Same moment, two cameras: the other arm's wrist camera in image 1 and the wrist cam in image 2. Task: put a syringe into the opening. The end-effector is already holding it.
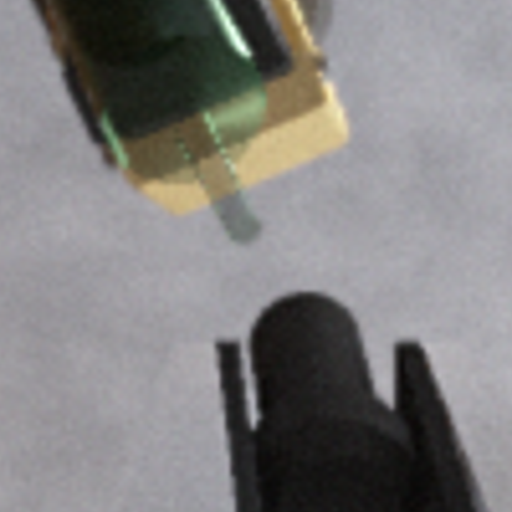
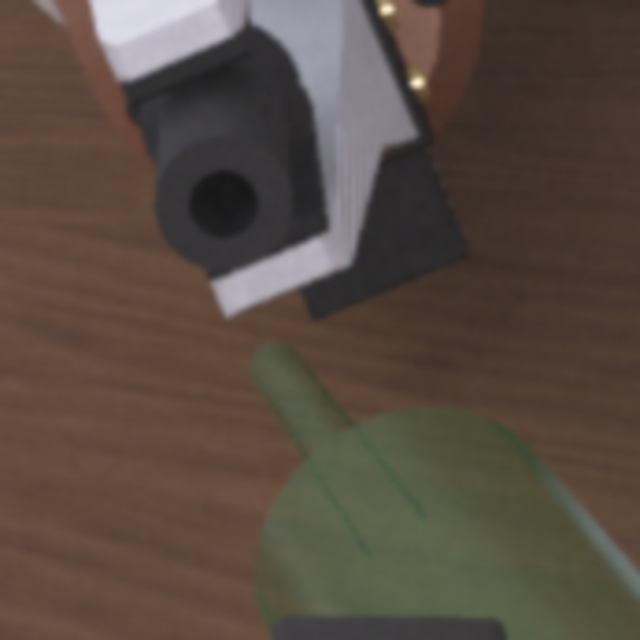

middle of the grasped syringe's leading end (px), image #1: (244, 230)
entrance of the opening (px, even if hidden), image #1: (305, 345)
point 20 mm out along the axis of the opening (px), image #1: (289, 266)
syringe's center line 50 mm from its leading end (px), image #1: (132, 5)
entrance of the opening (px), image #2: (223, 204)
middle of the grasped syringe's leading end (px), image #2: (274, 366)
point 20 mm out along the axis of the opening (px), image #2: (224, 291)
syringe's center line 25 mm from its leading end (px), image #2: (413, 560)
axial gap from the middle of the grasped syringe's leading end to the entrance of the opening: 26 mm
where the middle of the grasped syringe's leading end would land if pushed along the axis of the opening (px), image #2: (267, 245)
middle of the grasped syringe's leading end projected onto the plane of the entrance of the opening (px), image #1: (259, 327)

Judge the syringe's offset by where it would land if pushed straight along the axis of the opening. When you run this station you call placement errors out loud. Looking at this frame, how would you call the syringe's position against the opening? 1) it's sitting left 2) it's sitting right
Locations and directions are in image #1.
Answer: 1

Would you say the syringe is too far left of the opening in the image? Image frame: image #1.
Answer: Yes

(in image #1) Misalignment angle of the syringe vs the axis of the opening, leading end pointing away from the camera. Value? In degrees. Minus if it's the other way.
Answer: 13

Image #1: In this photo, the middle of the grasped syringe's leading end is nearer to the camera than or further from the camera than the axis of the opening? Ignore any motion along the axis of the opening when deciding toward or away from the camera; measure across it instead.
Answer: nearer

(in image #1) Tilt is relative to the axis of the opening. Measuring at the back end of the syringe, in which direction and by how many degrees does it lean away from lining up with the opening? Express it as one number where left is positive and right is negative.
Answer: +9°

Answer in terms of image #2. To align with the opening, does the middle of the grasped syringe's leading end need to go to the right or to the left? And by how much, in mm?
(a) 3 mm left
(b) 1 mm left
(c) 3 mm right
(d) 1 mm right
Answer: a
